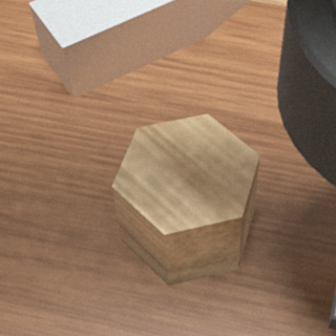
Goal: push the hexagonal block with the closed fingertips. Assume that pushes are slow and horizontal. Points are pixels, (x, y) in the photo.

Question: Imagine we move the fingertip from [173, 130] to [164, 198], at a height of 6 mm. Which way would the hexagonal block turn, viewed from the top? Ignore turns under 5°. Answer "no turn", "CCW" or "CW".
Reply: CCW
